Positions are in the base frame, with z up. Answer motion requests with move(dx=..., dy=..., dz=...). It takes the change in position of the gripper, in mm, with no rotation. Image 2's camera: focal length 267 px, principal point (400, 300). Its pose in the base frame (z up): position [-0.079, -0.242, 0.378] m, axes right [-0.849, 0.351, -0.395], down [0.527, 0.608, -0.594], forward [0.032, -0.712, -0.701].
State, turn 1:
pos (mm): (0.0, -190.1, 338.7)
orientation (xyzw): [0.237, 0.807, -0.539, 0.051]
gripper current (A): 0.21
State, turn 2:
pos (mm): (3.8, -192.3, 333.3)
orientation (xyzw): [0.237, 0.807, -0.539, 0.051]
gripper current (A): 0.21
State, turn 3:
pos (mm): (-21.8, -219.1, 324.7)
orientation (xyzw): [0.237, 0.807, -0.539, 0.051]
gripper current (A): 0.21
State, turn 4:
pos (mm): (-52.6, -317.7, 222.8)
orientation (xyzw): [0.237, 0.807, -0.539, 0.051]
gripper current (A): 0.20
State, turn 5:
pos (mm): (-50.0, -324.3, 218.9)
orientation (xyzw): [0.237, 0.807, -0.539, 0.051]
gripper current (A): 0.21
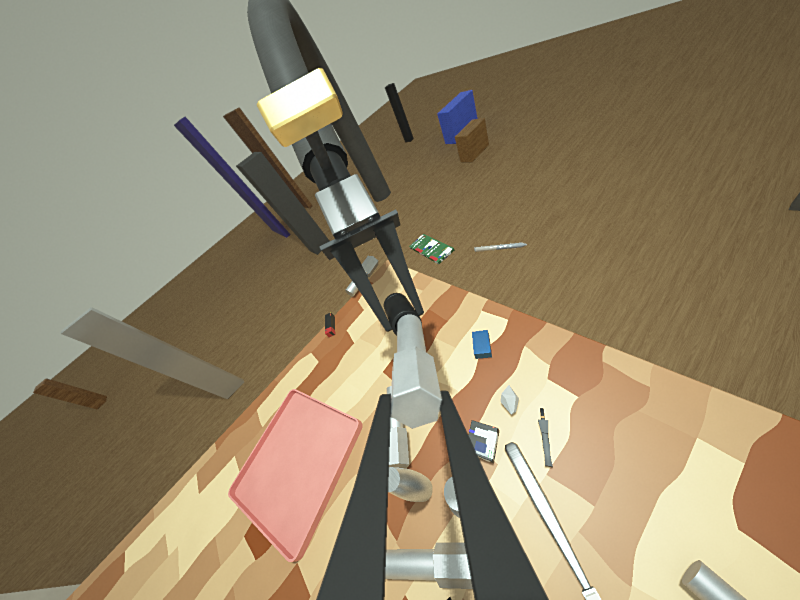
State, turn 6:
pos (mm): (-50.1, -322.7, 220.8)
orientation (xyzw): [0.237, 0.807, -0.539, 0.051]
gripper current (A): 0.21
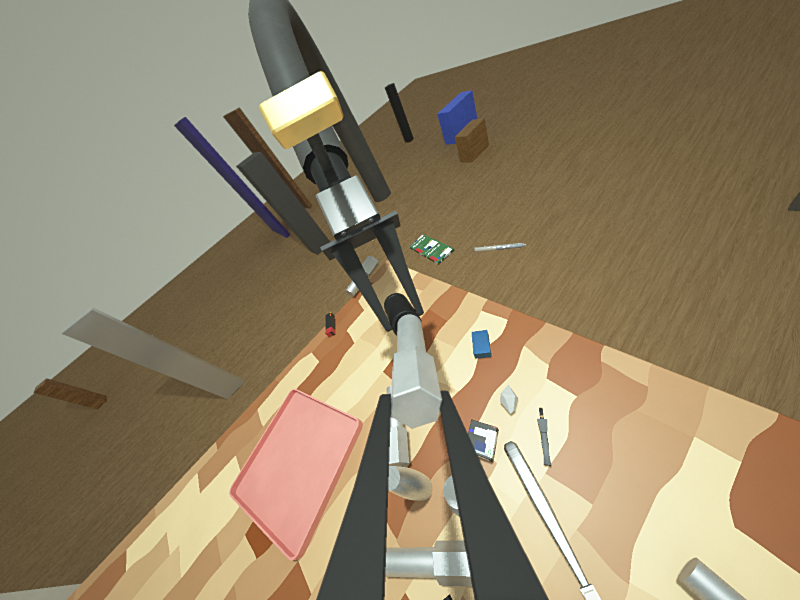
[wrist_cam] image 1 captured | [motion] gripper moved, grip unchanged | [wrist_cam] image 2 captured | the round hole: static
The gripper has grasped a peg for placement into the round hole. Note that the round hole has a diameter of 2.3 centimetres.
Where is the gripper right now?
(-50.1, -322.7, 220.8)
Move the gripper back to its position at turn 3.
move(dx=28.3, dy=103.6, dz=103.9)
